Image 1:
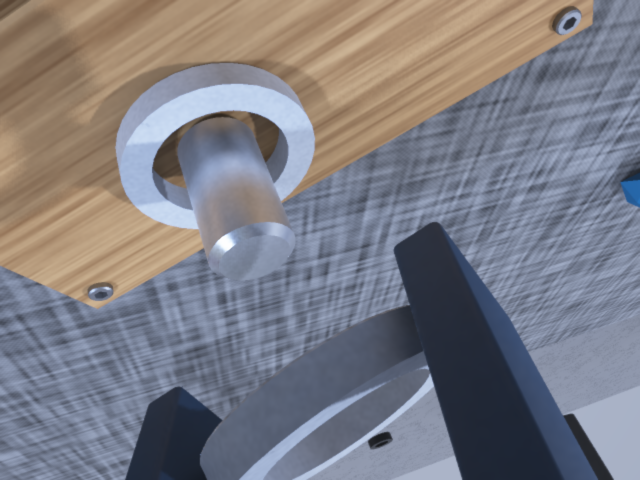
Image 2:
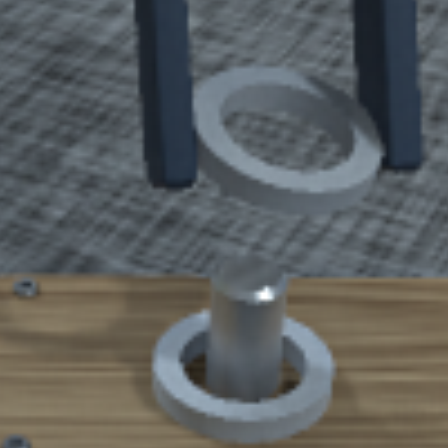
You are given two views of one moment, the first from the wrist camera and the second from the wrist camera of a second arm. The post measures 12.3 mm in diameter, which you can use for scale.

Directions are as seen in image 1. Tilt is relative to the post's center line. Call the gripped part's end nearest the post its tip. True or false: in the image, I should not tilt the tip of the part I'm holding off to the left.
True
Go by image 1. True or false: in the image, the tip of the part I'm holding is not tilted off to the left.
False
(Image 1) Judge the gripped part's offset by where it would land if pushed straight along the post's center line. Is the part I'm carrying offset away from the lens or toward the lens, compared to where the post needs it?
It's offset toward the lens.
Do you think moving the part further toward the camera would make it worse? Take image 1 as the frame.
Yes
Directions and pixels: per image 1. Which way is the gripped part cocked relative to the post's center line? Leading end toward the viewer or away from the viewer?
toward
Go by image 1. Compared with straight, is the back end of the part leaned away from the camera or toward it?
Away from the camera
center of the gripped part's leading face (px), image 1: (324, 389)
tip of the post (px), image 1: (255, 258)
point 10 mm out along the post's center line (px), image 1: (276, 321)
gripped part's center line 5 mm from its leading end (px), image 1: (349, 428)
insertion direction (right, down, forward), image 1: [-0.34, -0.77, 0.54]
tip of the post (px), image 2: (250, 272)
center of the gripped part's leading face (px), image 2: (279, 151)
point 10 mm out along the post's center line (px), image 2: (254, 220)
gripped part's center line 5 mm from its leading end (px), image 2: (287, 126)
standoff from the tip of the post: 21.4 mm
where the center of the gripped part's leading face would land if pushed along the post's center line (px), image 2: (269, 265)
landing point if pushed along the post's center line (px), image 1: (268, 240)
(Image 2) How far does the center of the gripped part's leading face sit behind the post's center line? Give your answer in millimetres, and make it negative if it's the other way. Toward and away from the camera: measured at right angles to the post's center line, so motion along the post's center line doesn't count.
+2.6
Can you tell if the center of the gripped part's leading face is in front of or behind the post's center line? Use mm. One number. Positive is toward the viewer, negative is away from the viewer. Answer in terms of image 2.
-2.6
